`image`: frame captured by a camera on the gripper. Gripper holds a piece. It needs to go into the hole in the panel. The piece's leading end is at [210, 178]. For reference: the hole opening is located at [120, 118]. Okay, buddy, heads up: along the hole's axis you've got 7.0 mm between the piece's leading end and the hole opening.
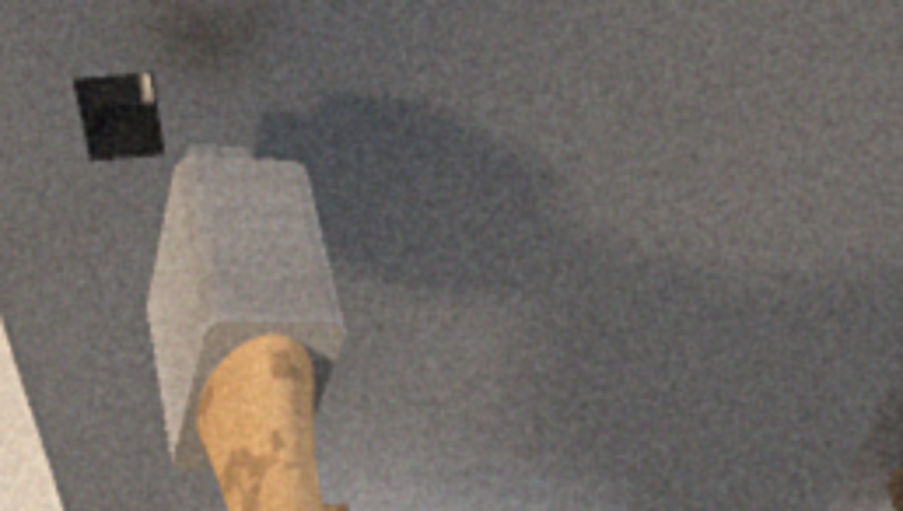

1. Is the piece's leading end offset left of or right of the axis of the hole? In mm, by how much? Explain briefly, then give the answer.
Tip at [210, 178], hole at [120, 118]
Gap along the axis ≈ 7.0 mm
Pushed straight in, it lands at [205, 107]
Its miss has a component of 85.9 px right
Scale that way ≈ 14.08 px/mm
Offset = 85.9 / 14.08 = 6.1 mm
Answer: 6.1 mm right
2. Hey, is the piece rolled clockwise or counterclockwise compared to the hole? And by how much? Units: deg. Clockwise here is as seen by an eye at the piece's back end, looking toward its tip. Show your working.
Across its tip, its midline runs from [181, 177] to [240, 180]
Matched to the hole, that would run from [180, 183] to [240, 174]
So it's rolled about 15° clockwise
Answer: 15° clockwise
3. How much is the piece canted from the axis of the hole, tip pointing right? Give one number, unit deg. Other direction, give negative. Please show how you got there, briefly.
Tip at [210, 178]
20 mm back along its center line: [256, 411]
If it were straight, that would be at [226, 410]
The difference has a component of 30.0 px right
At about 15.99 px/mm, that's 30.0 / 15.99 = 1.9 mm
Its back end leans asin(1.9 / 20) = 5° that way, so its tip points left
Answer: -5
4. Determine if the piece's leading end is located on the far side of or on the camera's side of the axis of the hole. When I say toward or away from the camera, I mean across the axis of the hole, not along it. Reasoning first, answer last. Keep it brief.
Tip at [210, 178], hole at [120, 118]
Gap along the axis ≈ 7.0 mm
Pushed straight in, it lands at [205, 107]
Its miss has a component of 9.8 px towards the camera
Scale that way ≈ 11.17 px/mm
Offset = 9.8 / 11.17 = 0.9 mm
Answer: Camera's side
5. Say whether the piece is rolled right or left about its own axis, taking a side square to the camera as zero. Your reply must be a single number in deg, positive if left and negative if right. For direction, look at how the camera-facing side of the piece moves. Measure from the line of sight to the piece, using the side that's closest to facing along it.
-18
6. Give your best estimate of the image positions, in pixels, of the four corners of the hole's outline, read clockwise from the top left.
[76, 81], [149, 75], [161, 153], [93, 159]
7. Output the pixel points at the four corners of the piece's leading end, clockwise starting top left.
[188, 142], [248, 146], [231, 212], [174, 210]
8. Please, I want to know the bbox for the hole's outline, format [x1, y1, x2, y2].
[76, 75, 161, 159]
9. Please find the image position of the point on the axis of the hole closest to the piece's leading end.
[122, 190]
